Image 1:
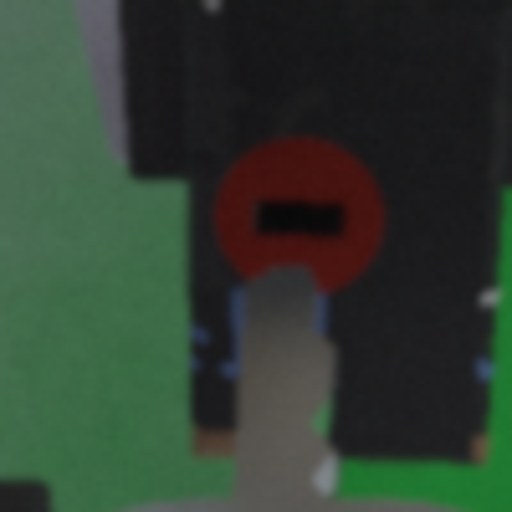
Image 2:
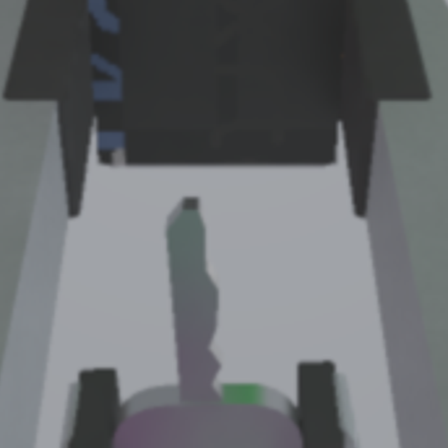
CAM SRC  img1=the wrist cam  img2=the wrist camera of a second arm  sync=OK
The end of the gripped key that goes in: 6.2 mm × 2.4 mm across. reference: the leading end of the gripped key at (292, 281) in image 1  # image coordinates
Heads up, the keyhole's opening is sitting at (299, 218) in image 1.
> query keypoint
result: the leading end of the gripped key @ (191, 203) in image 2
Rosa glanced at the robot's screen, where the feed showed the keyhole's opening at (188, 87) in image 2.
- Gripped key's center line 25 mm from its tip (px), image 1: (290, 472)
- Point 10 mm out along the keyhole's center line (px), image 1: (292, 274)
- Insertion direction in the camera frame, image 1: [0.07, -0.54, 0.84]
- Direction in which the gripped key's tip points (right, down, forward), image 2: [-0.05, -0.90, -0.44]
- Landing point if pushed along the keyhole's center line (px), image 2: (189, 94)
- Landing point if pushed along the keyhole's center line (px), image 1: (302, 198)
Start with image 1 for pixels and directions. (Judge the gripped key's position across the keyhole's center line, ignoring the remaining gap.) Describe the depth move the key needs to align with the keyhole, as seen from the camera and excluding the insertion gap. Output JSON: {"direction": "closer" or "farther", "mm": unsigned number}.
{"direction": "farther", "mm": 2}
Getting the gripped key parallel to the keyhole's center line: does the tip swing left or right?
Right
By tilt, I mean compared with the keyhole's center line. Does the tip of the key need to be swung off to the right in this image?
Yes.
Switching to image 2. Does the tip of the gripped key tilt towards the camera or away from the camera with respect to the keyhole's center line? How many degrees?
Towards, 1 degree
